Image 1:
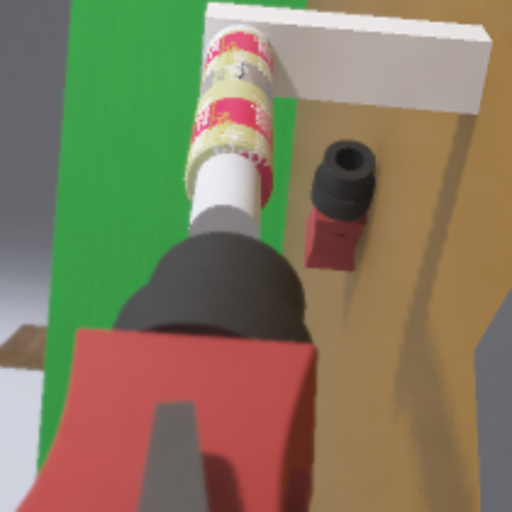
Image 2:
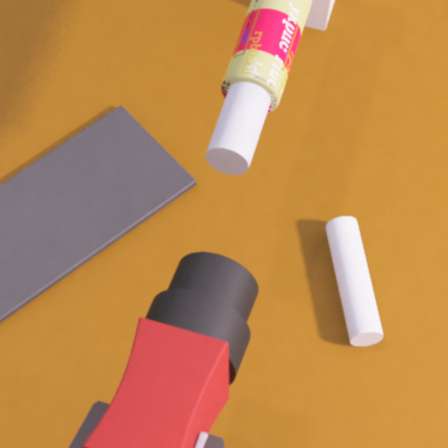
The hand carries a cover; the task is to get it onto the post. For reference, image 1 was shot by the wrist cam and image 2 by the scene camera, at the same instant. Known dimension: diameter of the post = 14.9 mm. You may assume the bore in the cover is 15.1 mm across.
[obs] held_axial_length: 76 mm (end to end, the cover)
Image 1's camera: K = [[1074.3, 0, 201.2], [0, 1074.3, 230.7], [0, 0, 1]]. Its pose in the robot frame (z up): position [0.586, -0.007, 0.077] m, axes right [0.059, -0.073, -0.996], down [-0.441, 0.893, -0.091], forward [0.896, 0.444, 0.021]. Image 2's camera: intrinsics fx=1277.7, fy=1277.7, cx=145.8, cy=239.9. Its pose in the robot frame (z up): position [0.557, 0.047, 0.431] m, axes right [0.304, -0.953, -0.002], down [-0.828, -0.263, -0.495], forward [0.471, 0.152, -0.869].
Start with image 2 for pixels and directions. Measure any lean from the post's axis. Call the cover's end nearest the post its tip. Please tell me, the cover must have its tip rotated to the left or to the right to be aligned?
To the left.
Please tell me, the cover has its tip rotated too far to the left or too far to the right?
Too far to the right.
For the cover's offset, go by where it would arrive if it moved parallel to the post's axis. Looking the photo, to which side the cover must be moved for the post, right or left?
Left
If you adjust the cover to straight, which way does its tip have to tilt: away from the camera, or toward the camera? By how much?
Toward the camera, 4.9 degrees
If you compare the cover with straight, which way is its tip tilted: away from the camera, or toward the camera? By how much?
Away from the camera, 4.9 degrees
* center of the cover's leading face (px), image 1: [226, 300]
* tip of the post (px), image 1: [223, 236]
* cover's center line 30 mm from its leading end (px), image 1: [198, 410]
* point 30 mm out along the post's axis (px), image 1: [217, 310]
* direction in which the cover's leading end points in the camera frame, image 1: [0.15, -0.48, 0.87]
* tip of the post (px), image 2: [227, 161]
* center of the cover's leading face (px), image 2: [218, 278]
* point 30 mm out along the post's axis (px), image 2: [201, 236]
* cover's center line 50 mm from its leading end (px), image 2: [163, 410]
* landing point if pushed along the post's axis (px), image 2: [253, 170]
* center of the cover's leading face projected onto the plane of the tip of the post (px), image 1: [234, 197]
